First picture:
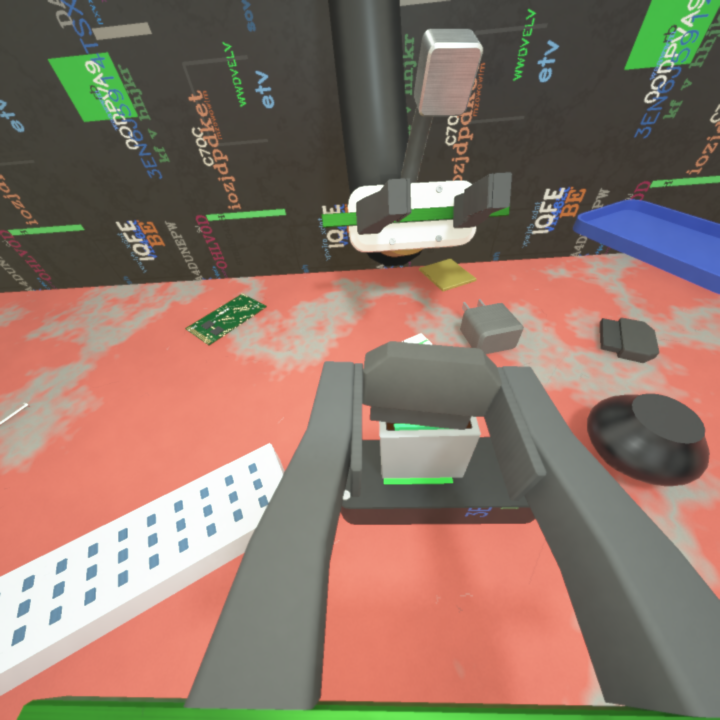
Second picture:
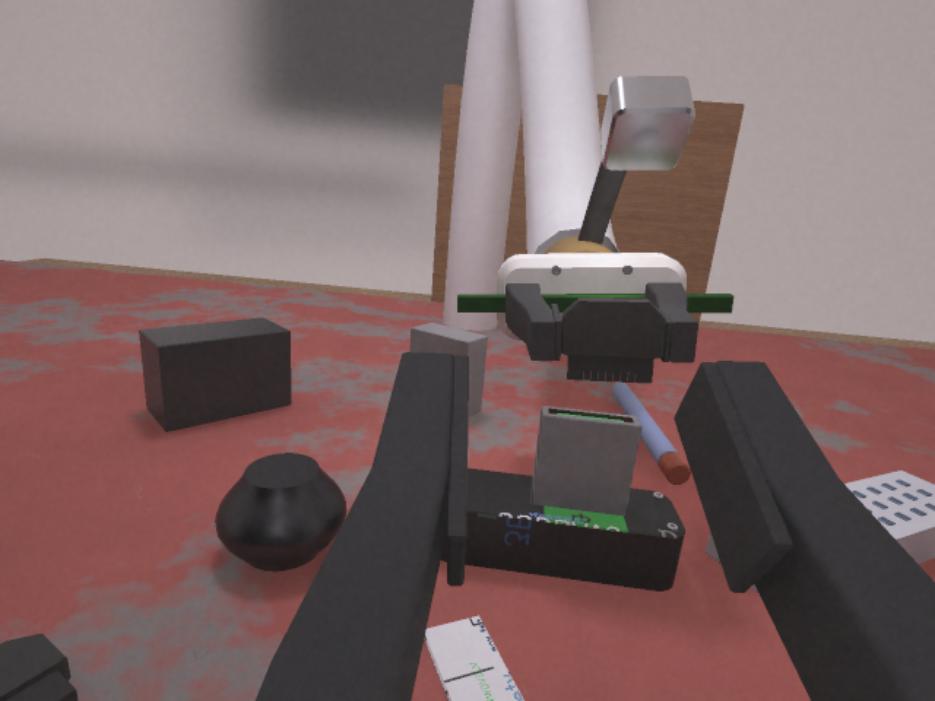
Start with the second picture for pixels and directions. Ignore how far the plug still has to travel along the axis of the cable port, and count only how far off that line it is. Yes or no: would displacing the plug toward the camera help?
Yes
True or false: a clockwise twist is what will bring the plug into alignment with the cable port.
False
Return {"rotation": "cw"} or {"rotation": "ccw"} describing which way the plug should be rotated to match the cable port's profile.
{"rotation": "ccw"}
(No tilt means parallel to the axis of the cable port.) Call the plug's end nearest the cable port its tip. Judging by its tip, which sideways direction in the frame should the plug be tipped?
Left
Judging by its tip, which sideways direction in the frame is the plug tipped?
Right
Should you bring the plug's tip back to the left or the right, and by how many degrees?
The left, 5°
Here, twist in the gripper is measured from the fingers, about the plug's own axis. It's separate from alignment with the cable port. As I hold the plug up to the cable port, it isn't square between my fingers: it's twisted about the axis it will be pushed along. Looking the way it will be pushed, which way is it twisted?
Clockwise
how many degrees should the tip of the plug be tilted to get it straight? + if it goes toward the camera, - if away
+2°
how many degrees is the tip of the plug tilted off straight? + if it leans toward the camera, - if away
-2°
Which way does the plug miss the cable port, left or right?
right
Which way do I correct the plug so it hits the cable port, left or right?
left
